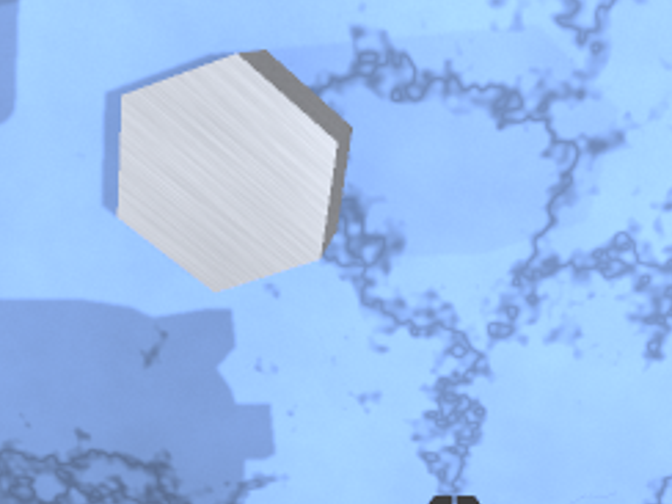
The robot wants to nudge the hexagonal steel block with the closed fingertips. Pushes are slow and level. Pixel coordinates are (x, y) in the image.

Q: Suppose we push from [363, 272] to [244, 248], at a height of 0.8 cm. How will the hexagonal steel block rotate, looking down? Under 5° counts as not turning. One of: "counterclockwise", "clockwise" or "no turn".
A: clockwise
